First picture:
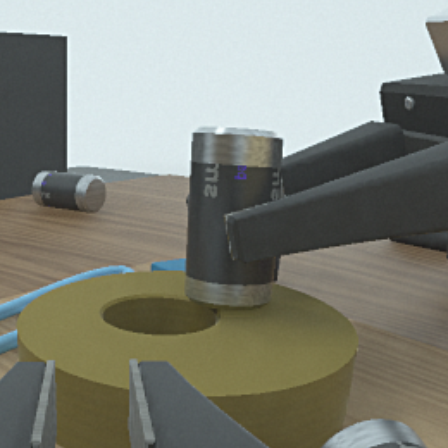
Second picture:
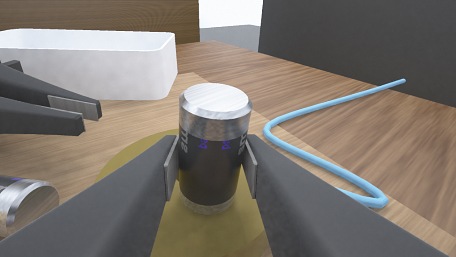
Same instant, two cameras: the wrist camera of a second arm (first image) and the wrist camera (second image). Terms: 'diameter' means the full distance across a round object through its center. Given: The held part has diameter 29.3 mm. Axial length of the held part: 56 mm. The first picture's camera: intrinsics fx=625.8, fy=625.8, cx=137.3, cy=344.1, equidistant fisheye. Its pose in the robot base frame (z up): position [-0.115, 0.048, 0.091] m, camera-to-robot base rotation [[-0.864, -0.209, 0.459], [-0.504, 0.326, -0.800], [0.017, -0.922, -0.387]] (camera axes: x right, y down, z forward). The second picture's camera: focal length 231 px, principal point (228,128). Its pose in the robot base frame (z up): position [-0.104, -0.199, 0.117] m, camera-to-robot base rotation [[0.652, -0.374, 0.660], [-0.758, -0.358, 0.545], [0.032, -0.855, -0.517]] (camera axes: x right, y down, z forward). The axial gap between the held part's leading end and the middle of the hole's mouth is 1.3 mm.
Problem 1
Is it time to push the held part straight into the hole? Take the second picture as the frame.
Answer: Not yet. Tilt the held part's tail end 4° left and 2° away from the camera, pivoting on its lower end. Move the held part 2.6 mm left and 24.5 mm away from the camera. Then guide it straight in.
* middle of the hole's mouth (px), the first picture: (160,312)
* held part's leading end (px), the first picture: (227,300)
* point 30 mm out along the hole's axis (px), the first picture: (162,219)
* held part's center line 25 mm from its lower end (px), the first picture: (232,226)
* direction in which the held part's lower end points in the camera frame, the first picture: [-0.04, 0.95, 0.31]
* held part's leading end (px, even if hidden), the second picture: (207,193)
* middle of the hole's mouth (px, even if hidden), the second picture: (202,164)
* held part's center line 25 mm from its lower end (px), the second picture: (210,156)
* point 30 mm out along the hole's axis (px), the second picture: (200,122)
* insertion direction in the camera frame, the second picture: [-0.03, 0.86, 0.52]
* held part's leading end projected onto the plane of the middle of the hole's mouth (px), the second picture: (207,194)
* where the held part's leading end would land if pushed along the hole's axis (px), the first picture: (227,304)
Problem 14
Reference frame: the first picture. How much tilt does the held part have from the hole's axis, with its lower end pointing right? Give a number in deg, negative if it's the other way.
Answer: -1
